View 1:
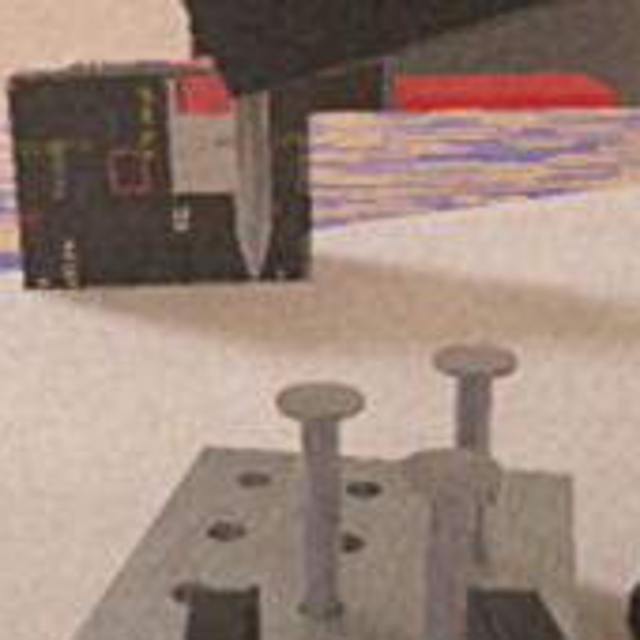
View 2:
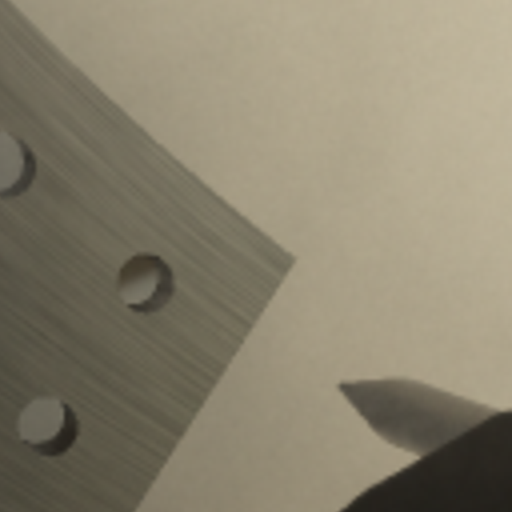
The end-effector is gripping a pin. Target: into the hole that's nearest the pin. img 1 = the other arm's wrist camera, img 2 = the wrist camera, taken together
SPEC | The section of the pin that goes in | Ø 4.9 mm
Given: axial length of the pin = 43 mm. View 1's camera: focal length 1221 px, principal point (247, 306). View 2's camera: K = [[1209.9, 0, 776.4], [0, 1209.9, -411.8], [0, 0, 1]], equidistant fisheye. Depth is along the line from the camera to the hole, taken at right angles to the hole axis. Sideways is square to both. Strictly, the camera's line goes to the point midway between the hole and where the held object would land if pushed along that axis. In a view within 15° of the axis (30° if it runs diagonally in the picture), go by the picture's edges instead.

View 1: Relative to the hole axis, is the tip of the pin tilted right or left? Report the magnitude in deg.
Right, 0.2°

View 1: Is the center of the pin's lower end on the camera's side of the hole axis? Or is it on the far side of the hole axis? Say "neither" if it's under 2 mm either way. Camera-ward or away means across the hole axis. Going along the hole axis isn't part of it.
neither

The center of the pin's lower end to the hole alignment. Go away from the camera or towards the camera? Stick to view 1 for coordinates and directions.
Towards

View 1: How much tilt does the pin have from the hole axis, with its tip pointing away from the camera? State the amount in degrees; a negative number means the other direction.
0.5

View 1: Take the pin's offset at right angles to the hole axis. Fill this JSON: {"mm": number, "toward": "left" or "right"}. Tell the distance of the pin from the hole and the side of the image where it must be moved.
{"mm": 1, "toward": "left"}

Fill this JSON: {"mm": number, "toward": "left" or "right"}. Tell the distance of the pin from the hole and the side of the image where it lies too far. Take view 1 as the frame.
{"mm": 1, "toward": "right"}
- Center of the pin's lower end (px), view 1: (255, 279)
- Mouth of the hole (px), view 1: (255, 480)
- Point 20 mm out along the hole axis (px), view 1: (251, 359)
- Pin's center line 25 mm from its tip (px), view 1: (250, 111)
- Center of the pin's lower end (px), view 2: (342, 386)
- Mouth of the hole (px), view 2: (146, 283)
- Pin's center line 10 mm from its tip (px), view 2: (425, 420)
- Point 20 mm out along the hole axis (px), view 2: (247, 333)
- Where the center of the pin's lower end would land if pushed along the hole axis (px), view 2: (157, 297)
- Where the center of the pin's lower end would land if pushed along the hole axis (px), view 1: (260, 475)
